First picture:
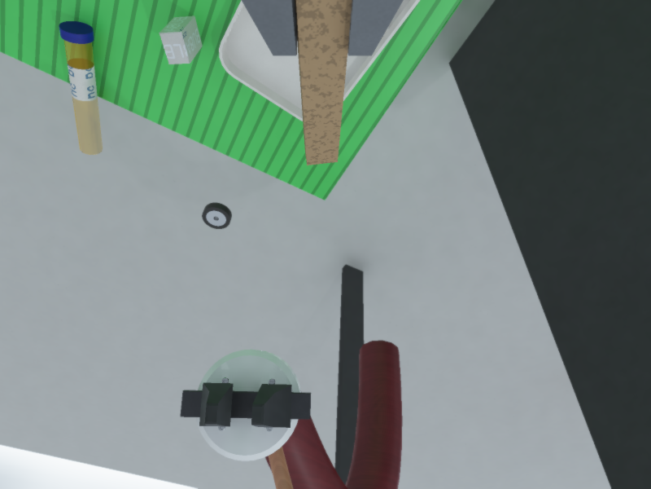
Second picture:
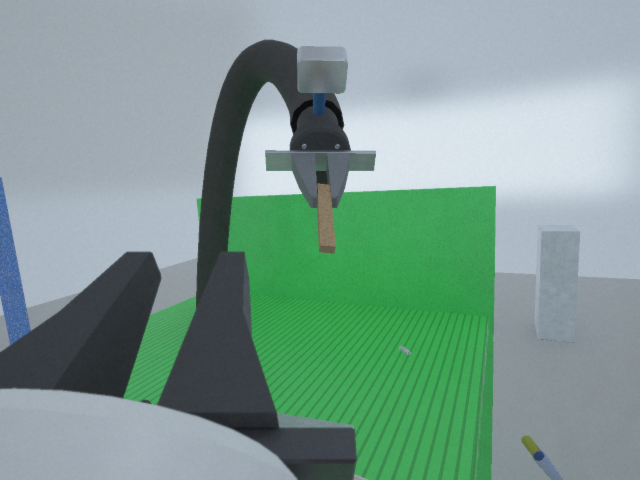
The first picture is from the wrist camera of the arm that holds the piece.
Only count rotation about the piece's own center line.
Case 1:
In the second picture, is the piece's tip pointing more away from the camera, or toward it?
Toward
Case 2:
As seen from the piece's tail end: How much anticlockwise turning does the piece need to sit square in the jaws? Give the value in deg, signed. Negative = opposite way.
-7
